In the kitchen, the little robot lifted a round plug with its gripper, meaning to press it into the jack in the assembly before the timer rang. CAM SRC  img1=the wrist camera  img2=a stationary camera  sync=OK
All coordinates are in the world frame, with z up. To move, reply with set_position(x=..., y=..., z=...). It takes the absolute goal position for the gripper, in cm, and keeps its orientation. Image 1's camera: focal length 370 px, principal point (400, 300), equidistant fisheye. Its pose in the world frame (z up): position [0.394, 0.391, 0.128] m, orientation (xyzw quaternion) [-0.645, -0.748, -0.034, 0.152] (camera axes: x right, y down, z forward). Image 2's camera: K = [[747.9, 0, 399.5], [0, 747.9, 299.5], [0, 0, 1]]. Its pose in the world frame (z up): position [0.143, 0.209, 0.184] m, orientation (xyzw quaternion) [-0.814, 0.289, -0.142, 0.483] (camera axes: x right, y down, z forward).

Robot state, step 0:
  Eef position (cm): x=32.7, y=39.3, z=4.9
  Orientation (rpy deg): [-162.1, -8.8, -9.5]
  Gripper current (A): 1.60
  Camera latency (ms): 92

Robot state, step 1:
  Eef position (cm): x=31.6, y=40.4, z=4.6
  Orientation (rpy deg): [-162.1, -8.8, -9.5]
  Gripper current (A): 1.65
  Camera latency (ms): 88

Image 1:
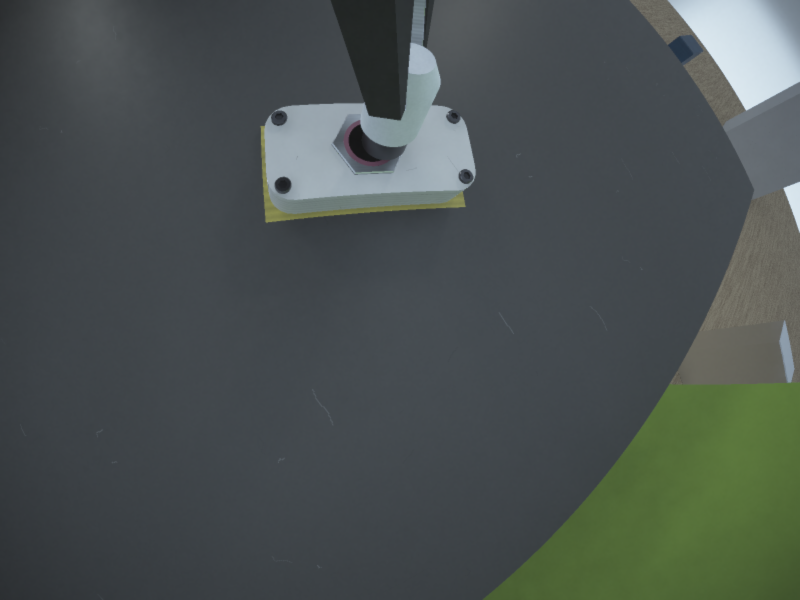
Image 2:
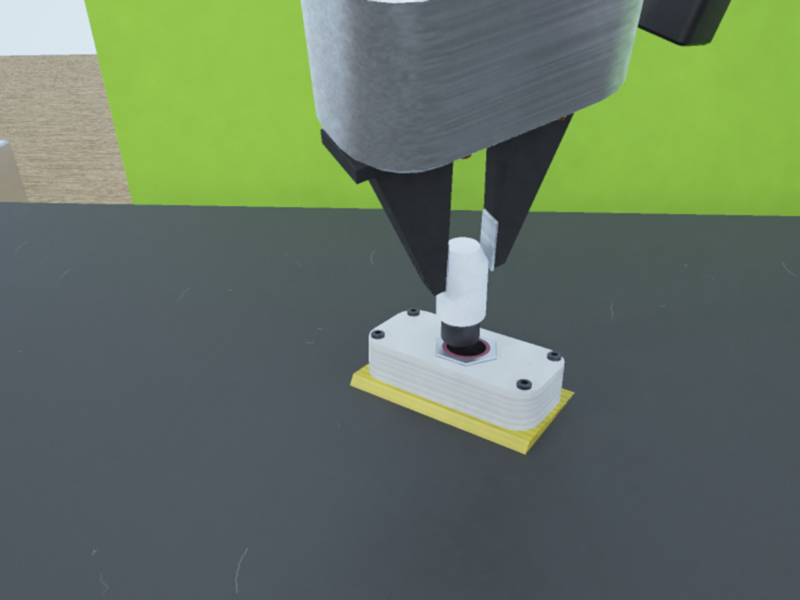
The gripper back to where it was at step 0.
set_position(x=32.7, y=39.3, z=4.9)
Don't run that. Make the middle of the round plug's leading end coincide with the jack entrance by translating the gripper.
set_position(x=31.5, y=39.9, z=4.5)
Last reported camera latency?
88 ms
